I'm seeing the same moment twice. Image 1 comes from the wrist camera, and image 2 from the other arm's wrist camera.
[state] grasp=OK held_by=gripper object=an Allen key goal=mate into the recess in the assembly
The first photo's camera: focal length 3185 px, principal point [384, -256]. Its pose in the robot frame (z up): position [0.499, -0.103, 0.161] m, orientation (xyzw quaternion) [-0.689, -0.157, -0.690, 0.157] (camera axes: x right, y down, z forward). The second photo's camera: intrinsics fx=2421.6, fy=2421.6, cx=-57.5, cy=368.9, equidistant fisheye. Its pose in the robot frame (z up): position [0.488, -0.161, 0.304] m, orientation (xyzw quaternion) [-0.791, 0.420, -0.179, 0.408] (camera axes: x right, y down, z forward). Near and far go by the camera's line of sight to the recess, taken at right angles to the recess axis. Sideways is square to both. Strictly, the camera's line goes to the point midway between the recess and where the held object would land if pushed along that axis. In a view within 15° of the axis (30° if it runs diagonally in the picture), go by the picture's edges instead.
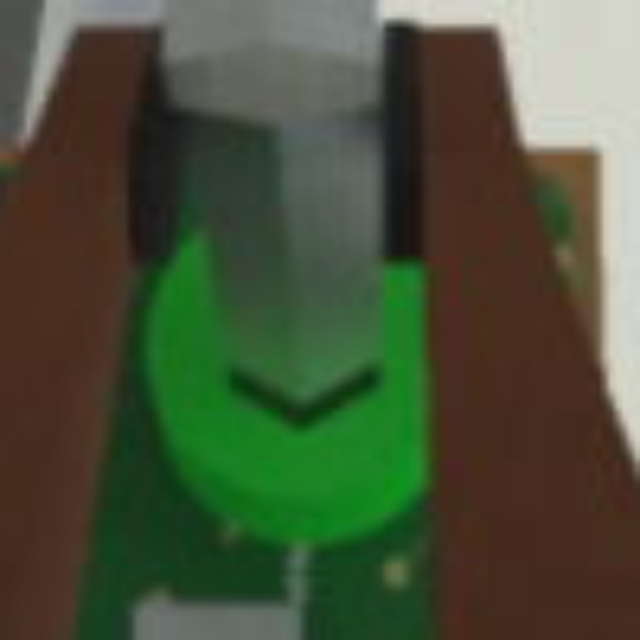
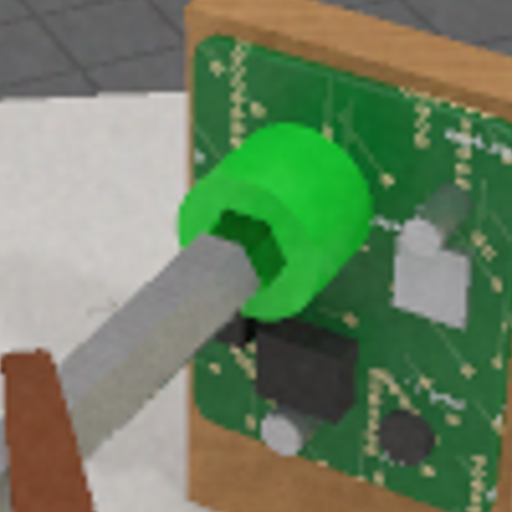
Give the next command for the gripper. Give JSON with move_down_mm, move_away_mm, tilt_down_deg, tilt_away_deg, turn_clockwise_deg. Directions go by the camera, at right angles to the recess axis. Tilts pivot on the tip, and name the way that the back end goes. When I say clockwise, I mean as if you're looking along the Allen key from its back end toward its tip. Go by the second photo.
{"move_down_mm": 0.1, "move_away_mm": 0.2, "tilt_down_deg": 0, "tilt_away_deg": 0, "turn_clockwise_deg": 0}
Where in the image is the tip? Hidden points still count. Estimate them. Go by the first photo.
[303, 319]
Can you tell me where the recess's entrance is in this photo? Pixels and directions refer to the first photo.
[302, 341]
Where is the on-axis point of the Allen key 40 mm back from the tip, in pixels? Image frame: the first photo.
[282, 67]
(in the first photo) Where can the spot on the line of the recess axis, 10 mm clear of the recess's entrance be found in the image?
[297, 292]
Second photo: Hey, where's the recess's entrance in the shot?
[246, 249]
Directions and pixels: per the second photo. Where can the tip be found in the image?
[224, 269]
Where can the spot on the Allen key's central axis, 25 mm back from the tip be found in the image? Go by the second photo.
[95, 392]
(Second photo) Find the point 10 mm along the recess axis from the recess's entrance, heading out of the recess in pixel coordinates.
[198, 295]
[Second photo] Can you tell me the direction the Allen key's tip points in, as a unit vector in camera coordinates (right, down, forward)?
[0.59, -0.52, 0.62]
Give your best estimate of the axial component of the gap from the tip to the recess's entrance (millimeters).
4.7 mm
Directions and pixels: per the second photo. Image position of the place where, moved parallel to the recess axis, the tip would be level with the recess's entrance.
[246, 247]
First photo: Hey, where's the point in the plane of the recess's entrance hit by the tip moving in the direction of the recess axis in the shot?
[305, 341]
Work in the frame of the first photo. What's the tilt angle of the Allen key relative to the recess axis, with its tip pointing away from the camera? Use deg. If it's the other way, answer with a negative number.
0
